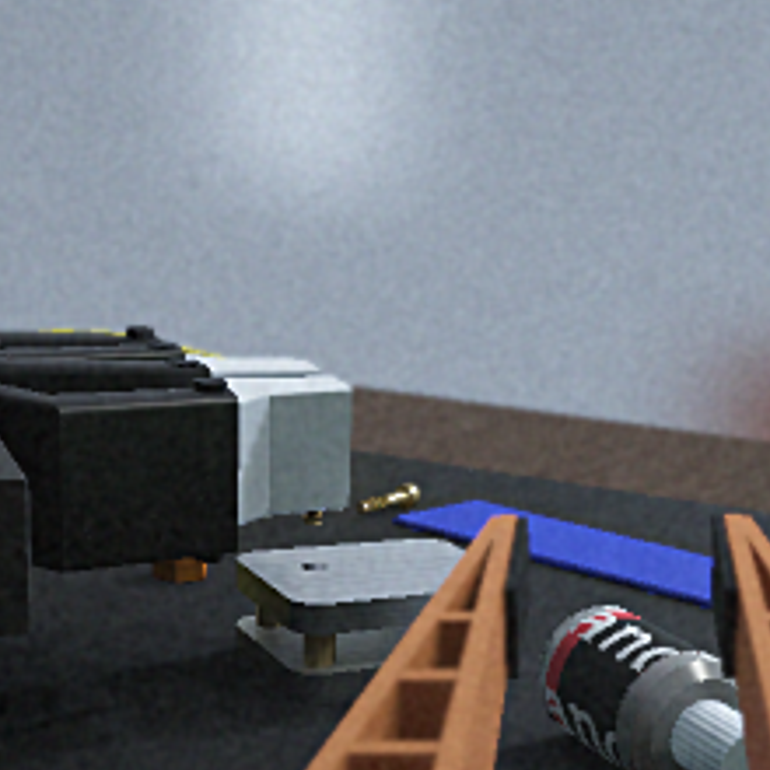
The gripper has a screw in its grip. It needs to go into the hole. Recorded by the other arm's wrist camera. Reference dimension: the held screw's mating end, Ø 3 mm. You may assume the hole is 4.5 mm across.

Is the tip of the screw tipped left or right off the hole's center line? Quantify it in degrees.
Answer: Unclear from this view: probably between 5° left and 42° right. I'd look again from closer, or from another side.
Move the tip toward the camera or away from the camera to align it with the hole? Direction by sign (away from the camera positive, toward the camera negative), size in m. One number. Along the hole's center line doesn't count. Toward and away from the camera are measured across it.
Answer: +0.0001
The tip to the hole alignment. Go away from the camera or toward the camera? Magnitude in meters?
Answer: Away, 0.0001 m
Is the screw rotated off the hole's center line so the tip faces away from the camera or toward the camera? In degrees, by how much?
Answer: Can't tell exactly from this view: somewhere between 32° toward and 15° away. A closer look or another angle would help.
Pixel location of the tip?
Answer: (312, 523)
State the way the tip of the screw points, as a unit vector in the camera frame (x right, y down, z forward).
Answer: [-0.04, 0.98, 0.21]
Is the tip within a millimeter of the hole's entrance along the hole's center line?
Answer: No
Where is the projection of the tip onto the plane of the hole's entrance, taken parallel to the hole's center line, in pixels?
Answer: (311, 567)
